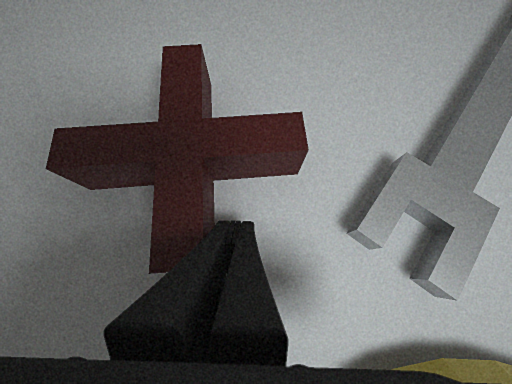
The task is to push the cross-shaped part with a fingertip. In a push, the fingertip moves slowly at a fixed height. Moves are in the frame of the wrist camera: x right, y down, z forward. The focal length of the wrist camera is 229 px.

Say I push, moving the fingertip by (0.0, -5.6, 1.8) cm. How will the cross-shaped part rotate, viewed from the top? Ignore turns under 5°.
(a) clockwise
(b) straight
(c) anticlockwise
c

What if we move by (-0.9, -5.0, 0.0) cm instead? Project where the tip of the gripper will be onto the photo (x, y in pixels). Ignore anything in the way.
(216, 129)
